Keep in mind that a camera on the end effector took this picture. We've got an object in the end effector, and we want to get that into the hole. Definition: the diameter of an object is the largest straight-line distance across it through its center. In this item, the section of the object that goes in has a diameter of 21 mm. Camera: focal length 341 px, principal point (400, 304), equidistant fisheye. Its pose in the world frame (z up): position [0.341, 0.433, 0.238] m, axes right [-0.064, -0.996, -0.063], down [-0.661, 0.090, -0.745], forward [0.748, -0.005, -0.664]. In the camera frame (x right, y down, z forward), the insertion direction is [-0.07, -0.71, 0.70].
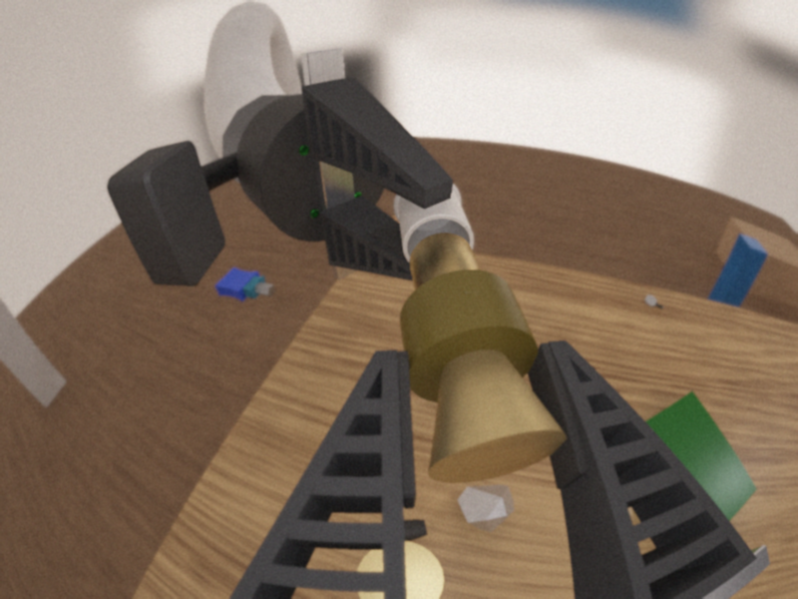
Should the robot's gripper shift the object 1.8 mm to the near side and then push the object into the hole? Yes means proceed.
No. Swing the object's rear end 2 degrees left, pivoting on its tip. Then make that move, and push it straight in.
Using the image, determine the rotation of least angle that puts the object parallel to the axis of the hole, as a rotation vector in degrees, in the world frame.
[0, 0, -2]
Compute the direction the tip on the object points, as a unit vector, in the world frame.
[1.00, 0.04, 0.07]
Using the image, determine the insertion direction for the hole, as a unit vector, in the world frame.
[1.00, 0.00, 0.06]
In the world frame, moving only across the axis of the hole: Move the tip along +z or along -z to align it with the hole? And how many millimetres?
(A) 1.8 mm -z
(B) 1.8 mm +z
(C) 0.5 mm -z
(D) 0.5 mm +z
B
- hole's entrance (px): (439, 245)
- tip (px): (440, 257)
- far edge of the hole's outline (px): (445, 269)
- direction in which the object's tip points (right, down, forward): [-0.10, -0.71, 0.70]
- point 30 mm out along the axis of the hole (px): (455, 310)
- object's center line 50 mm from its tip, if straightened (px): (472, 392)
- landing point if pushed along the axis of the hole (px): (438, 250)
